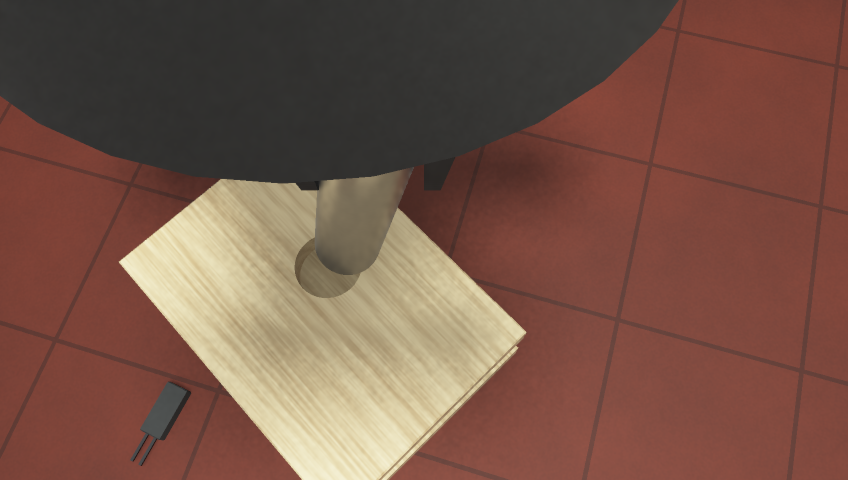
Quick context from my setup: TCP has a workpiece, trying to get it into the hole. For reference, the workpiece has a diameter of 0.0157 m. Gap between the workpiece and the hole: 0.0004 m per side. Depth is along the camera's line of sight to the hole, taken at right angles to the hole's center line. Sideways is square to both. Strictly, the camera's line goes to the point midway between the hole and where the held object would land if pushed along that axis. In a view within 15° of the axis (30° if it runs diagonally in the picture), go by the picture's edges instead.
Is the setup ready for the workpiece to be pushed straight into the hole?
No. Tilt the workpiece's tail end 8° to the left and 8° further from the camera, pivoting on its bottom. Shift the workpiece 6.2 mm to the left and 1.3 mm nearer to the camera. Then slide it straight in.

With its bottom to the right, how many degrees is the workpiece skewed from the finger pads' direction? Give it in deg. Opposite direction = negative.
-9

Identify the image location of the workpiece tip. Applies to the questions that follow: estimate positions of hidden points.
(347, 245)

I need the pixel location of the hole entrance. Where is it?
(328, 265)

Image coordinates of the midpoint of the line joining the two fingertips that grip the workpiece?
(371, 180)

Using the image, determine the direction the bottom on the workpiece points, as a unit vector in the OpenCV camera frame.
[-0.16, 0.27, 0.95]

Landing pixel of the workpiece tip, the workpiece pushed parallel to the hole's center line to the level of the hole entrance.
(349, 250)

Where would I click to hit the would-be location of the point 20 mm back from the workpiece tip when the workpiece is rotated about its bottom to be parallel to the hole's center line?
(334, 214)

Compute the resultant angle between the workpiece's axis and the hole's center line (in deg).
12°
